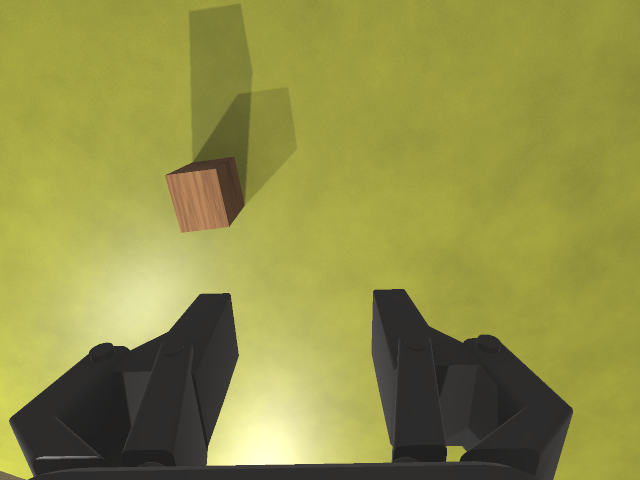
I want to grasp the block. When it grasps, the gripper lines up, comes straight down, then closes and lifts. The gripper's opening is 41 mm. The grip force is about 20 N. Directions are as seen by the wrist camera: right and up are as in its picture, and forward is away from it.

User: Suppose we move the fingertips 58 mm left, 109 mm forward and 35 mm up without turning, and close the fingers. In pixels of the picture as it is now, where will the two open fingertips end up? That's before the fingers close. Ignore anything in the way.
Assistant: [181, 225] and [249, 223]

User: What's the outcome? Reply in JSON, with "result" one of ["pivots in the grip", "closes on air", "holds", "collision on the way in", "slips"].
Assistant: {"result": "holds"}

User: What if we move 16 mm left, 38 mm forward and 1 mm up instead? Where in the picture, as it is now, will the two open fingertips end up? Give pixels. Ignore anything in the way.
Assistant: [218, 300] and [319, 298]

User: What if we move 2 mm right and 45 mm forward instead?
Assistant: [264, 300] and [361, 298]

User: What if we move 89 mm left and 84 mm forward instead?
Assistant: [104, 288] and [181, 286]

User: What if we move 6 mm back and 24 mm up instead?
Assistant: [229, 247] and [375, 243]

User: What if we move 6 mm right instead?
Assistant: [255, 326] and [392, 323]

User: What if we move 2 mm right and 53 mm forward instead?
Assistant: [266, 297] and [358, 295]

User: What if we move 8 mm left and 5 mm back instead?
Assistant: [203, 330] and [347, 327]

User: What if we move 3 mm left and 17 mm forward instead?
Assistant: [237, 314] and [355, 311]
